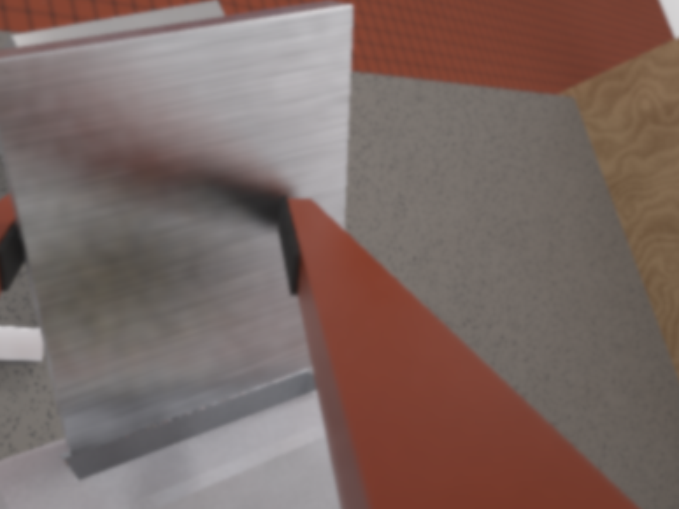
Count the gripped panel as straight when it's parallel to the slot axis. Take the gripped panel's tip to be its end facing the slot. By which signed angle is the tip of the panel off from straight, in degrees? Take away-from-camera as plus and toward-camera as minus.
+9°
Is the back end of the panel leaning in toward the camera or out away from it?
toward
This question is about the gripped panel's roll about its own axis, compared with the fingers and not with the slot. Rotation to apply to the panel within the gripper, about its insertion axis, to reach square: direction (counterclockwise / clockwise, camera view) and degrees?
clockwise, 26°
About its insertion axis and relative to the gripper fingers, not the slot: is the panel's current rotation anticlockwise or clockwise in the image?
anticlockwise
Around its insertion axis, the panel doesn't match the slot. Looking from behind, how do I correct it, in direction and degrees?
Counter-clockwise by 7°
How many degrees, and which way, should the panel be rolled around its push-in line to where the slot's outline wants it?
7° counterclockwise.
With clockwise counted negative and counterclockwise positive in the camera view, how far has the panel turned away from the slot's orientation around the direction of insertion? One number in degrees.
-7°
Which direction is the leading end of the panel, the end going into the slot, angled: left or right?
right
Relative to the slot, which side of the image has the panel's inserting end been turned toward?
Right
